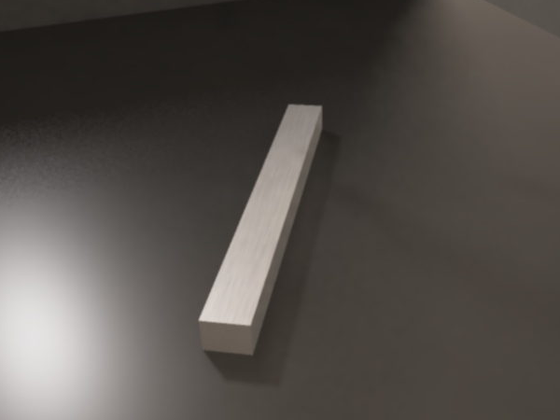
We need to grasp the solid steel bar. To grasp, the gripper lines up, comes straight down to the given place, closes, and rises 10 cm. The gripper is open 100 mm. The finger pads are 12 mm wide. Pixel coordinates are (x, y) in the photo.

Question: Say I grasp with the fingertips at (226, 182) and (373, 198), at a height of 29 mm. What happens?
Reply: The fingers miss it, and close on air.
